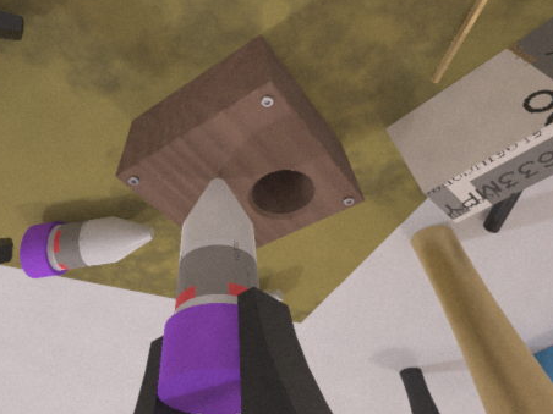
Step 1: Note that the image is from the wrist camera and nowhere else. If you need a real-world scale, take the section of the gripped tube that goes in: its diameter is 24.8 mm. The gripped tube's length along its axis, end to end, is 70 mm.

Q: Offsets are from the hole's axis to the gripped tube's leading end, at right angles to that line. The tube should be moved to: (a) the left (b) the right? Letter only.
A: b
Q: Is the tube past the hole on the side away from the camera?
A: No
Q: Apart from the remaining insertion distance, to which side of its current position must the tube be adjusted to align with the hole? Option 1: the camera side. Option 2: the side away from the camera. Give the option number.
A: 2
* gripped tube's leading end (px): [217, 183]
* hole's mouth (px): [283, 196]
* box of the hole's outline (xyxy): [251, 173, 315, 216]
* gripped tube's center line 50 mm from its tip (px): [218, 310]
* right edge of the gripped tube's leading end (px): [225, 183]
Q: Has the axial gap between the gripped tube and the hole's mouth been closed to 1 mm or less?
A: no
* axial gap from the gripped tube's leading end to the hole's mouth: 4 mm
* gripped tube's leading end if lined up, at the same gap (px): [285, 202]
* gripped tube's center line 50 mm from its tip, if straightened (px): [218, 310]
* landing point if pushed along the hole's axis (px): [217, 177]
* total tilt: 0°
